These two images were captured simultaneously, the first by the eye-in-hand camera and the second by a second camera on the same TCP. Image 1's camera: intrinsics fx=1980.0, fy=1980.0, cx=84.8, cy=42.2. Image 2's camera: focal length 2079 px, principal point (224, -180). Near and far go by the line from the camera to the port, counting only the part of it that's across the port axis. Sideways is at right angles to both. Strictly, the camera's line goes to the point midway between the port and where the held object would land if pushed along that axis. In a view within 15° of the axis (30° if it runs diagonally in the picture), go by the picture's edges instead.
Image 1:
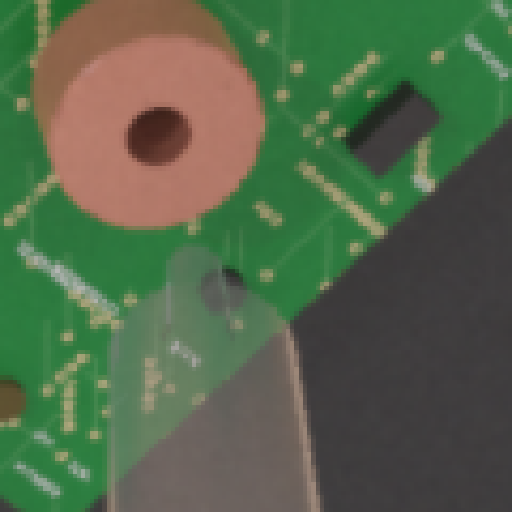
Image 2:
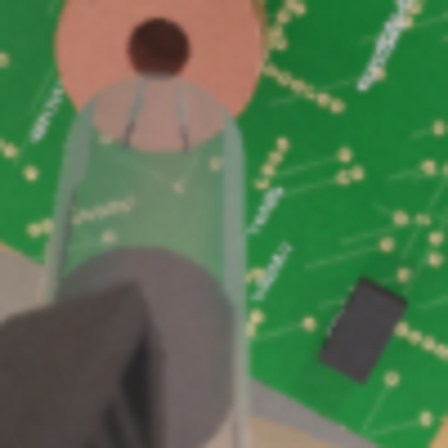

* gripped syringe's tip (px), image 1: (194, 267)
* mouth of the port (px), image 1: (158, 136)
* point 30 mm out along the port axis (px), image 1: (239, 321)
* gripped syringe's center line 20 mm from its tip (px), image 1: (206, 418)
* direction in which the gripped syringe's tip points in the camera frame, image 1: [0.01, -0.45, 0.89]
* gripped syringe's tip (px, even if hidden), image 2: (159, 97)
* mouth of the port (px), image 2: (158, 49)
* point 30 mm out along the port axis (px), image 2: (121, 119)
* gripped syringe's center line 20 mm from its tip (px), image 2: (151, 195)
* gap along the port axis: 1.92 cm
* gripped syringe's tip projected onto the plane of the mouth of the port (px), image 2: (179, 54)
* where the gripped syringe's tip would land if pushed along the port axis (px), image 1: (146, 155)

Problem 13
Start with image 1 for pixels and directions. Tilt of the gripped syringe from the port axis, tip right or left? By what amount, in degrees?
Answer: 10.1 deg right

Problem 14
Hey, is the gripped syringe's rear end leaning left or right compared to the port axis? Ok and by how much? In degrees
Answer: 10.1 deg left

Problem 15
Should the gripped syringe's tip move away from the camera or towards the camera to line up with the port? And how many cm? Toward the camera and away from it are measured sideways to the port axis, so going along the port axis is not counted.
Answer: 0.13 cm towards

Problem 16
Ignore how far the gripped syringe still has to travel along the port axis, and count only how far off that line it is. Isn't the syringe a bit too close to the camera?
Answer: No

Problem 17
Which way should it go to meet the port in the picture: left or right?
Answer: Right

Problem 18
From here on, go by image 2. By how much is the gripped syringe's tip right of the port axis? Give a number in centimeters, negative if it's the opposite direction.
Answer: 0.20

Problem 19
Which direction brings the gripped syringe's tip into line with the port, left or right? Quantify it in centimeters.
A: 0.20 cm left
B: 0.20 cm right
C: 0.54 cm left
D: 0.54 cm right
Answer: A
